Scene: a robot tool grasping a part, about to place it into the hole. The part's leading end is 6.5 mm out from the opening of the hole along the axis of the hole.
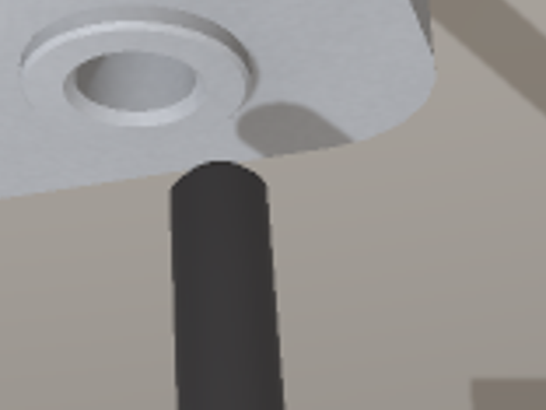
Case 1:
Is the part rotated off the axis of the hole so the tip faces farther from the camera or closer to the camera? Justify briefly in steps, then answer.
Tip at [217, 180]
10 mm back along its center line: [225, 319]
If it were straight, that would be at [217, 326]
The difference has a component of 5.9 px closer to the camera
At about 6.88 px/mm, that's 5.9 / 6.88 = 0.9 mm
Its back end leans asin(0.9 / 10) = 5° that way, so its tip points farther from the camera
=> Farther
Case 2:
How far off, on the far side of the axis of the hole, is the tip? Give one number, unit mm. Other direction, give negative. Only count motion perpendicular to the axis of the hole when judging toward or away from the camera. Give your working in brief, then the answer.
Tip at [217, 180], hole at [135, 90]
Gap along the axis ≈ 6.5 mm
Pushed straight in, it lands at [218, 94]
Its miss has a component of 3.6 px farther from the camera
Scale that way ≈ 7.44 px/mm
Offset = 3.6 / 7.44 = 0.5 mm
=> 0.5
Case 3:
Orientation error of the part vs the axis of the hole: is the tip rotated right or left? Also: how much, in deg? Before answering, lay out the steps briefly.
Tip at [217, 180]
10 mm back along its center line: [225, 319]
If it were straight, that would be at [217, 326]
The difference has a component of 7.9 px right
At about 15.59 px/mm, that's 7.9 / 15.59 = 0.5 mm
Its back end leans asin(0.5 / 10) = 3° that way, so its tip points left
=> 3° left
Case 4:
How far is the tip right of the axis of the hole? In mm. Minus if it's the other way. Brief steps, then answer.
Tip at [217, 180], hole at [135, 90]
Gap along the axis ≈ 6.5 mm
Pushed straight in, it lands at [218, 94]
Its miss has a component of 83.1 px right
Scale that way ≈ 14.19 px/mm
Offset = 83.1 / 14.19 = 5.9 mm
=> 5.9
